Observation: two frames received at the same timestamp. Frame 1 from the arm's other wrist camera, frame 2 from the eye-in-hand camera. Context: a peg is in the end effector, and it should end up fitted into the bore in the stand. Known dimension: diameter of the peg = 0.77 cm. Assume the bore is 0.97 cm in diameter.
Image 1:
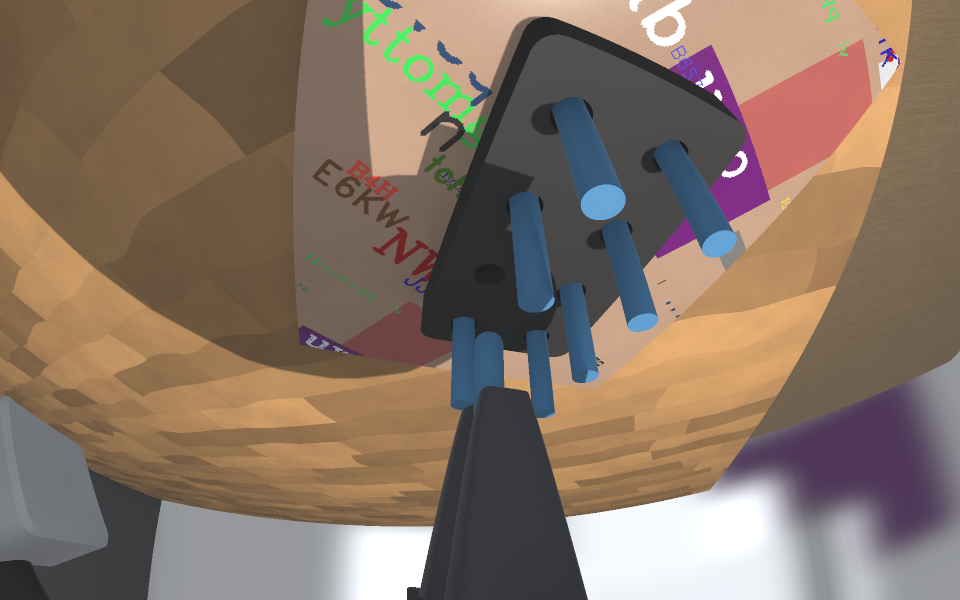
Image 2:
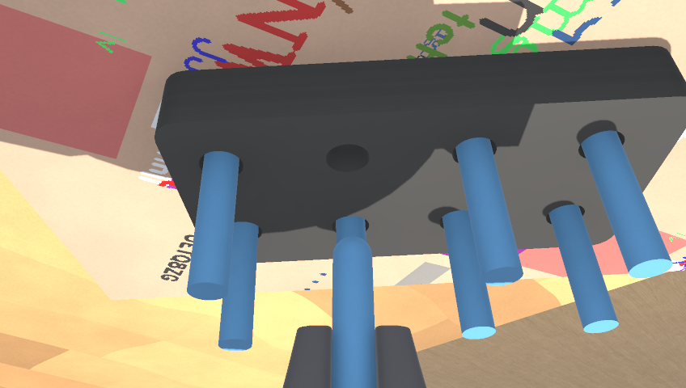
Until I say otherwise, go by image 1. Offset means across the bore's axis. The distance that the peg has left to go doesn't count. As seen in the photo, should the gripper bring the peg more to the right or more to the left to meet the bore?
It should bring it more to the right.
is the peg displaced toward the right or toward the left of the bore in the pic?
toward the left
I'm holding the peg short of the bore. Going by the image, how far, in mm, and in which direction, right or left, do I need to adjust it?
0.6 mm, right
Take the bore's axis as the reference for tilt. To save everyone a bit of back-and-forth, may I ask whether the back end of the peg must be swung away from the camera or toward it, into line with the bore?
Toward
